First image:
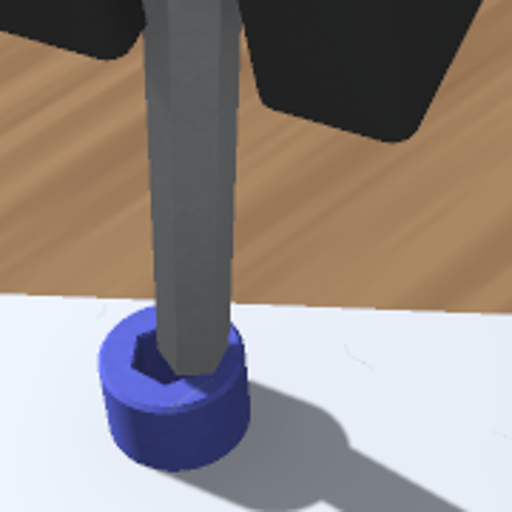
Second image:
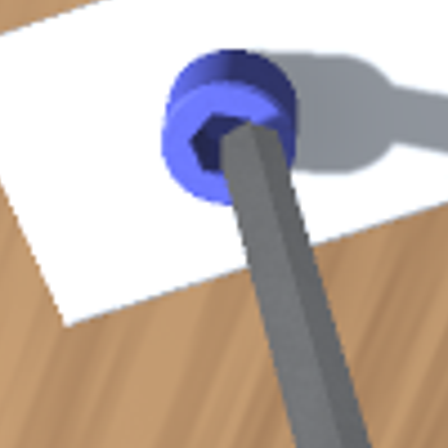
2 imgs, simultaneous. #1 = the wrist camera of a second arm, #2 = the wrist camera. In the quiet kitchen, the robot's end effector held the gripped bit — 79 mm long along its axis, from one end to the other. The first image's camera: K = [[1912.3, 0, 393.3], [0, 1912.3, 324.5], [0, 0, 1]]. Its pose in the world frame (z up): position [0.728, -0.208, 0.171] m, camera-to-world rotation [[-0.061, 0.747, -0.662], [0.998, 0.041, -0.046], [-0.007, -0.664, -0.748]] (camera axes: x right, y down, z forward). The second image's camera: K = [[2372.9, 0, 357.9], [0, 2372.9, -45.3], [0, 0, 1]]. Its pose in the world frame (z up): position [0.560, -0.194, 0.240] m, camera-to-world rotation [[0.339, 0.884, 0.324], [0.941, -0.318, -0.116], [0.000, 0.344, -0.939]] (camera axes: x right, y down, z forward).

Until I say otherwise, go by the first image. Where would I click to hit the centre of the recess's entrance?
(171, 353)
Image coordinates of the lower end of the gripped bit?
(193, 348)
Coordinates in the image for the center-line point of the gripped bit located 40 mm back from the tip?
(192, 67)
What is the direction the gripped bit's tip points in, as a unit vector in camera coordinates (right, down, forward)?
[-0.09, 0.41, 0.91]
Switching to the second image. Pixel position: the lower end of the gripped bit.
(248, 144)
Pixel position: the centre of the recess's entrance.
(228, 146)
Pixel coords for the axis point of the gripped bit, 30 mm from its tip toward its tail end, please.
(319, 396)
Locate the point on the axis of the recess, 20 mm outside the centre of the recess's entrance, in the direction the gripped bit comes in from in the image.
(214, 257)
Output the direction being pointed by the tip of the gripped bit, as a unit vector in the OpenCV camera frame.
[-0.21, -0.54, 0.81]
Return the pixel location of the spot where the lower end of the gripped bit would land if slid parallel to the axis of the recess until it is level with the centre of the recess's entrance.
(249, 140)
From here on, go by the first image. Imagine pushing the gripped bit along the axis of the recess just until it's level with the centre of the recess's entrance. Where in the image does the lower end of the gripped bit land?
(194, 355)
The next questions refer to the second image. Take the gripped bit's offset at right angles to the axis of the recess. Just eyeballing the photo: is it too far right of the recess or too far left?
It's too far right.
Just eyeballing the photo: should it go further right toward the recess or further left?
It should go further left.
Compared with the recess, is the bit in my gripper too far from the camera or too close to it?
It's too close to the camera.
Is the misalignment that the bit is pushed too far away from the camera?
No
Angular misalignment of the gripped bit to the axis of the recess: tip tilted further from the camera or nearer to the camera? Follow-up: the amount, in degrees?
nearer, 12.1°
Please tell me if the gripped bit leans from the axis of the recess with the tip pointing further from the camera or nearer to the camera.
nearer
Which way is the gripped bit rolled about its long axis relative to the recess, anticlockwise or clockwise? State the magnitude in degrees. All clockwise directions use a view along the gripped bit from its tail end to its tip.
clockwise, 19.8°
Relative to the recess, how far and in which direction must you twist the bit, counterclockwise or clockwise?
Twist it 19.8° counterclockwise.
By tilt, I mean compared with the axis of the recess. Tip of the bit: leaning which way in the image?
Left
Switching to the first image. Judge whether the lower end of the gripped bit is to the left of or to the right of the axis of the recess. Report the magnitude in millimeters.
right, 2 mm
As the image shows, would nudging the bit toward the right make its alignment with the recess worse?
Yes
